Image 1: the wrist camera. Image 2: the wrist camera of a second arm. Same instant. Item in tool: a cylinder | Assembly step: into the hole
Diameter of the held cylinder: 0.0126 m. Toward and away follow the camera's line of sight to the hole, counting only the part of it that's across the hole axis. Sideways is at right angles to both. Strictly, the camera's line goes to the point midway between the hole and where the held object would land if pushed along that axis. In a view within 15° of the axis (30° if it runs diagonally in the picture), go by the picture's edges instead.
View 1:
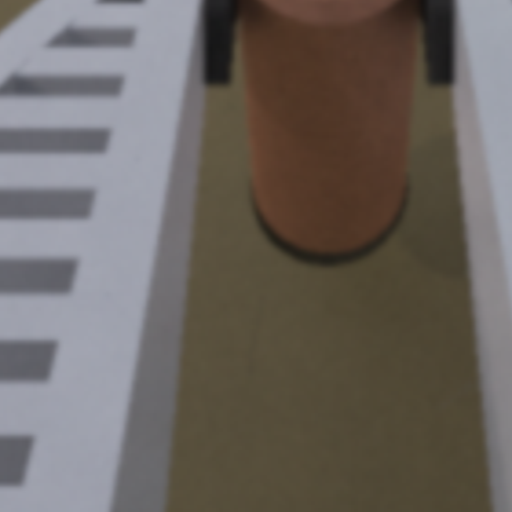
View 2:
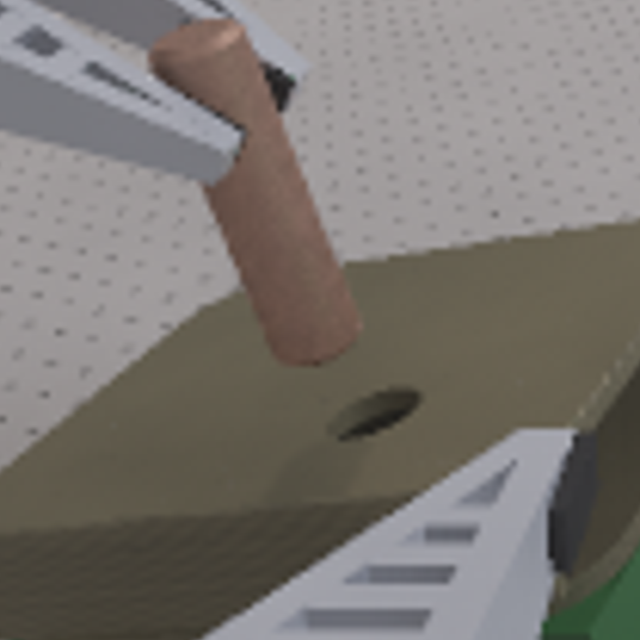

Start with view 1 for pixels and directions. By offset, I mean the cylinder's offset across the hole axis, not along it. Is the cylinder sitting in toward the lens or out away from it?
in
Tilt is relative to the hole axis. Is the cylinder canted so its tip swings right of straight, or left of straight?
Left
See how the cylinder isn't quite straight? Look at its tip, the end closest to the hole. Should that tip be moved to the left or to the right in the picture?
Right
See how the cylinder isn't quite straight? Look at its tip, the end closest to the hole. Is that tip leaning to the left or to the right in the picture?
Left
